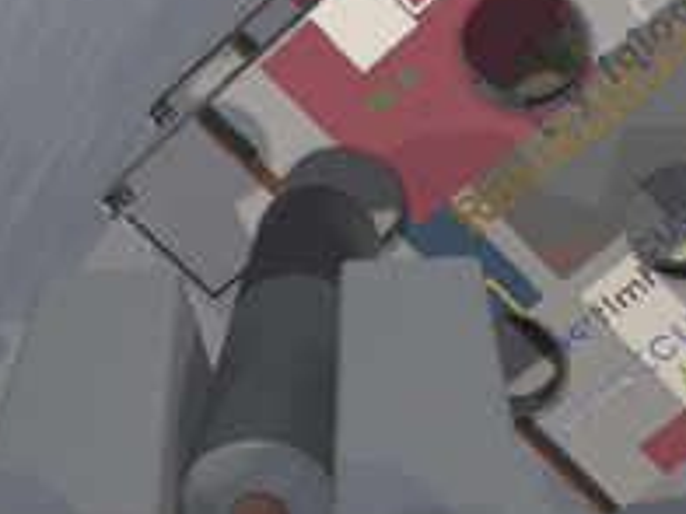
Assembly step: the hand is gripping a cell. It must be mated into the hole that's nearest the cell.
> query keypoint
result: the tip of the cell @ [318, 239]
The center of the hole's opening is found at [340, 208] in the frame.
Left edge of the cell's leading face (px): [260, 227]
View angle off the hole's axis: 23°
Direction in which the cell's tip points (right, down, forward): [-0.02, -0.42, 0.91]
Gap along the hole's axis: 17.2 mm
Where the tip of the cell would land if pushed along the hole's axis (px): [334, 168]
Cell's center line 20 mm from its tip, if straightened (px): [294, 344]
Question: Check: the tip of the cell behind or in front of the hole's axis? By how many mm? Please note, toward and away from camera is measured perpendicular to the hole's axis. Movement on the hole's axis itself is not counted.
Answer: In front, 3.9 mm
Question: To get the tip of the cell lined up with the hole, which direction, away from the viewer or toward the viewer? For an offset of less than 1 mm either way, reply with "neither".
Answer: Away
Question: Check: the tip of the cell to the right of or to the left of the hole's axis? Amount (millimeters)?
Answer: Left, 1.3 mm
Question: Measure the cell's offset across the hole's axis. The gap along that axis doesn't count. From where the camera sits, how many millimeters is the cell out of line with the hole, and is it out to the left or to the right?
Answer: 1.3 mm, to the left
